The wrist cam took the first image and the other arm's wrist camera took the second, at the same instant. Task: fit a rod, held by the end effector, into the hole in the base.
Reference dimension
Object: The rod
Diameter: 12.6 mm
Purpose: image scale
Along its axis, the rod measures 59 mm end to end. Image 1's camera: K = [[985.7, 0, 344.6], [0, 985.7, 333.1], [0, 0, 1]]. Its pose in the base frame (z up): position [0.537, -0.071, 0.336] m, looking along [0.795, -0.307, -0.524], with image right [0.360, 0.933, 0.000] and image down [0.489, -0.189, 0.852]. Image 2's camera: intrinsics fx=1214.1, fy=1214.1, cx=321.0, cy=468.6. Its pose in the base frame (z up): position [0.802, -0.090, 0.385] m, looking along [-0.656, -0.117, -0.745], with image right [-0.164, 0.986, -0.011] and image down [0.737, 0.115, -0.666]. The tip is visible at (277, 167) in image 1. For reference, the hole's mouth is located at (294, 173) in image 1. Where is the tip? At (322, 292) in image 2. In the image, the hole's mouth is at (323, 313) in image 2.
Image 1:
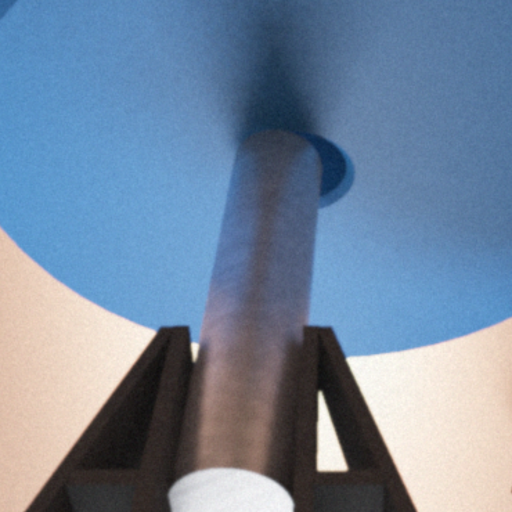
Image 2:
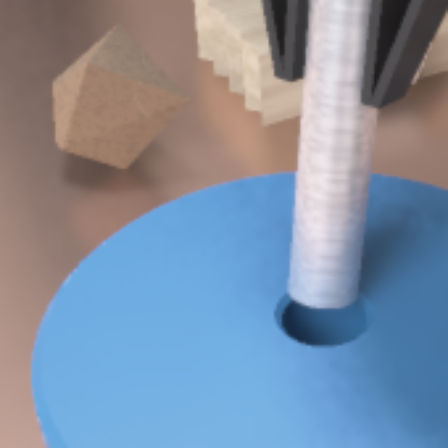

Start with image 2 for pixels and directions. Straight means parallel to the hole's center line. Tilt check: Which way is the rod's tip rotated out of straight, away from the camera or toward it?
The tip is rotated 13° toward the camera.

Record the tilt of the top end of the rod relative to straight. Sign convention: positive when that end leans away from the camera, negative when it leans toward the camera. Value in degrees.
13°

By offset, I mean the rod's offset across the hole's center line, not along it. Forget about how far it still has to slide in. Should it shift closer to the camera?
Yes

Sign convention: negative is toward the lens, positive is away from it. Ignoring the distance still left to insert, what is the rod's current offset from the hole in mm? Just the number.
4

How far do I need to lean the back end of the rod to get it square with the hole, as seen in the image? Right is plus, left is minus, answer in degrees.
-5°
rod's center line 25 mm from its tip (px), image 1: (261, 284)
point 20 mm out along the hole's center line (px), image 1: (290, 286)
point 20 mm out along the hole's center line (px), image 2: (322, 222)
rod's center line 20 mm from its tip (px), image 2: (332, 187)
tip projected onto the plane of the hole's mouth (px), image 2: (322, 299)
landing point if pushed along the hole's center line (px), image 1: (278, 158)

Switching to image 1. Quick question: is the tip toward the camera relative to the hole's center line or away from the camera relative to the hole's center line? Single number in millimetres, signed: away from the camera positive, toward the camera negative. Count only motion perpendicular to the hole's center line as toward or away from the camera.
-3

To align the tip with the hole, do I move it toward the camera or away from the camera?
away
